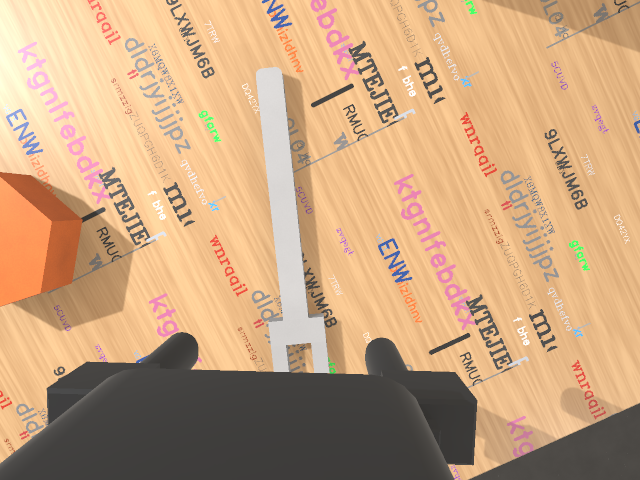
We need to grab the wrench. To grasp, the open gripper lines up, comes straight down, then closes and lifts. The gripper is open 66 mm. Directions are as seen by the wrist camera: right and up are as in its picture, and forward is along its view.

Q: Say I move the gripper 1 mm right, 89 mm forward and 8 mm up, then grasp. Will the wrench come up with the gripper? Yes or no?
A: Yes

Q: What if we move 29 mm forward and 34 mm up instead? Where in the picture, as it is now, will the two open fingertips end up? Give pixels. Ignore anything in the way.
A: (216, 261) and (358, 265)

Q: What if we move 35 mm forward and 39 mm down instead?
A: (219, 413) and (357, 417)

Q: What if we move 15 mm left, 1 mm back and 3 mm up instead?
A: (160, 343) and (327, 348)

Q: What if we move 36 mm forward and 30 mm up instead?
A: (220, 269) and (357, 272)
